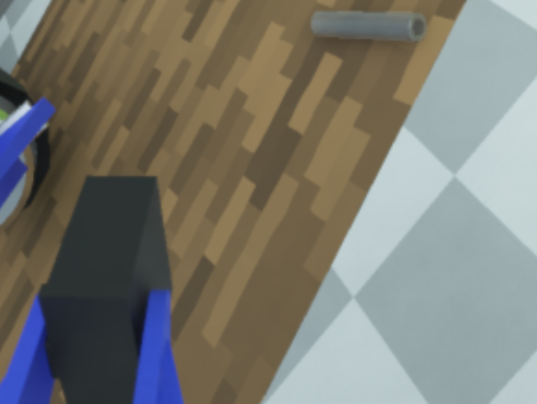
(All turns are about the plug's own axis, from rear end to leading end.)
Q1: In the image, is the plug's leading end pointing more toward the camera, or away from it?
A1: Away
